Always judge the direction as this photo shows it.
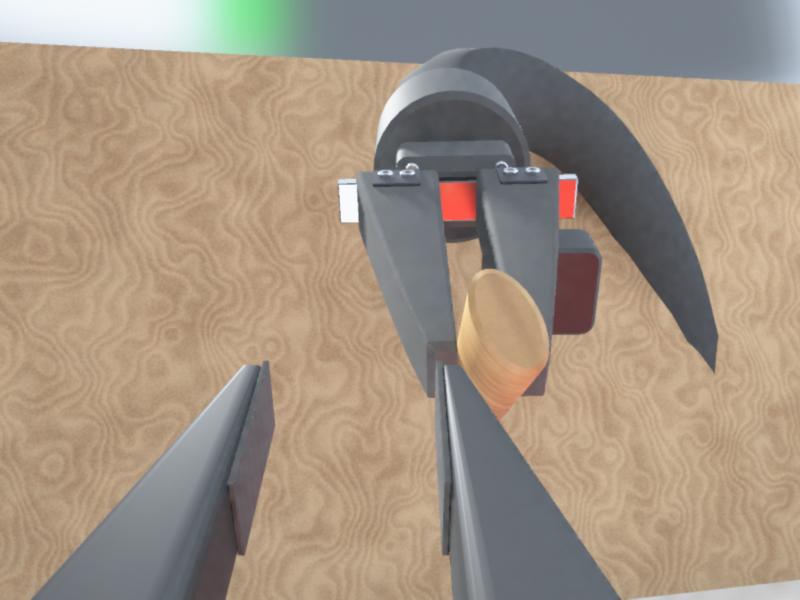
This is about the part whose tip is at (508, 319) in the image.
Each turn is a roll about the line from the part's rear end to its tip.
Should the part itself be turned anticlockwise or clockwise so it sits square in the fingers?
clockwise
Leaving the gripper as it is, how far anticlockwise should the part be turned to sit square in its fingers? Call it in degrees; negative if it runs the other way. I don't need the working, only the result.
-25
